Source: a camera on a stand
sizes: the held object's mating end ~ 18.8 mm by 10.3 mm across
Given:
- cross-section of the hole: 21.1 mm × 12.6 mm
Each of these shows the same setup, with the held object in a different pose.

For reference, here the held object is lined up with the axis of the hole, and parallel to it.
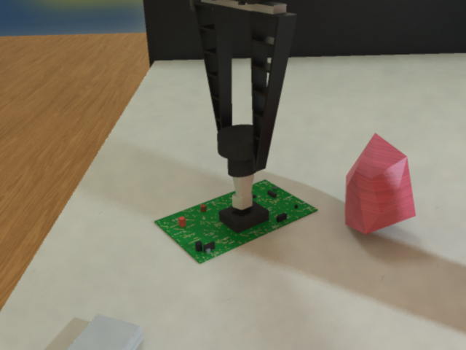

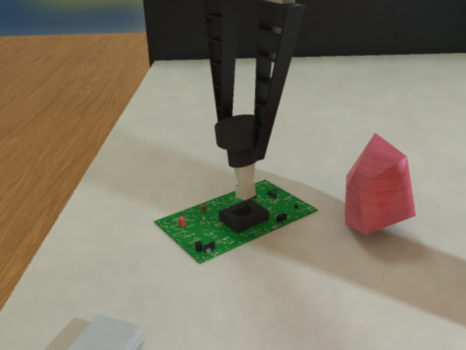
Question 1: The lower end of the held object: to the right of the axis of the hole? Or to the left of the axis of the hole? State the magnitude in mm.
right, 3 mm

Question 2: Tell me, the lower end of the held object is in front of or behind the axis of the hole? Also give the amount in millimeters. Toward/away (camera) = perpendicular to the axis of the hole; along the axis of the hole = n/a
behind, 5 mm

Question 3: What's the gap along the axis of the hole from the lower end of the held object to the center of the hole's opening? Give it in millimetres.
13 mm

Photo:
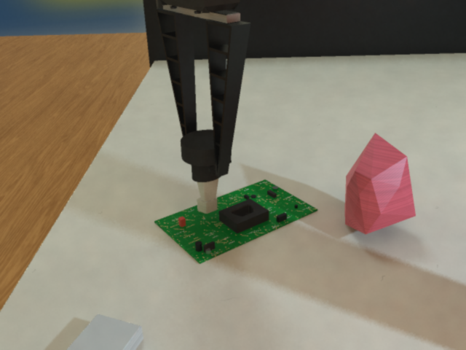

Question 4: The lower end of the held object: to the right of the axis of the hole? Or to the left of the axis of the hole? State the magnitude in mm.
left, 32 mm

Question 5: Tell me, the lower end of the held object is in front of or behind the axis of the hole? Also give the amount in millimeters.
behind, 4 mm

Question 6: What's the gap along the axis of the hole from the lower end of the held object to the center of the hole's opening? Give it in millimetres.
0 mm

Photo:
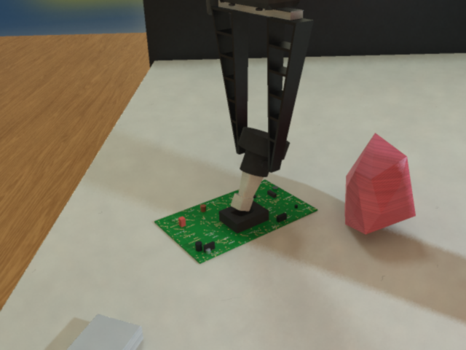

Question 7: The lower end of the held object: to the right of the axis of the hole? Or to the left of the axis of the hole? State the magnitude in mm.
left, 2 mm

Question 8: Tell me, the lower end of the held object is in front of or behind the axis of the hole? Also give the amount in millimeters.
in front, 2 mm

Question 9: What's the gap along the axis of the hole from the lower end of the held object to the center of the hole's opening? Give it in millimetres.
4 mm
